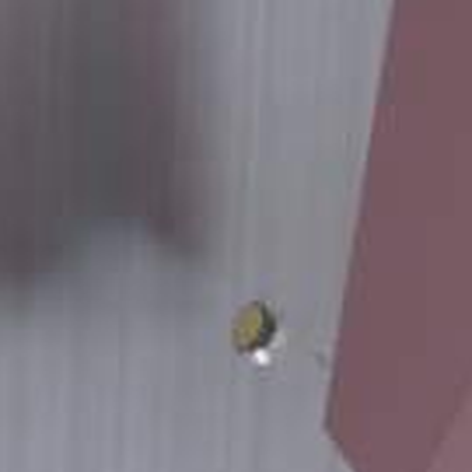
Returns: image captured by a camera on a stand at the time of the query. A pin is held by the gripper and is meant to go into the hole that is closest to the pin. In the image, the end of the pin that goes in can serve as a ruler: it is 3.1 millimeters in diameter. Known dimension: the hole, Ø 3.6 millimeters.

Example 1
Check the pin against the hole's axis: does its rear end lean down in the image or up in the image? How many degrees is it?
Unclear from this view: probably between 17 deg up and 17 deg down. I'd look again from closer, or from another side.

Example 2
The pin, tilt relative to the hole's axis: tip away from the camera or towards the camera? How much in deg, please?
Unclear from this view: somewhere between 12 deg towards and 22 deg away. I'd look again from closer, or from another side.

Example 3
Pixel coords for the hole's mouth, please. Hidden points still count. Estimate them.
(260, 331)

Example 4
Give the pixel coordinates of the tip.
(313, 353)

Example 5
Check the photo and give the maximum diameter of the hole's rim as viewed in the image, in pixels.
48

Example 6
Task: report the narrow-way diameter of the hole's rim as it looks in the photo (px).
39

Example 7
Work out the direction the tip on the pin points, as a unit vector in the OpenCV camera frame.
[-0.58, -0.22, 0.78]

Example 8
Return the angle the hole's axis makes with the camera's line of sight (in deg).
35

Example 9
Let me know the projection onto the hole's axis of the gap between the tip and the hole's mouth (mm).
7

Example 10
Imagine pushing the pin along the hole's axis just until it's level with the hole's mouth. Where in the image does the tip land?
(260, 331)
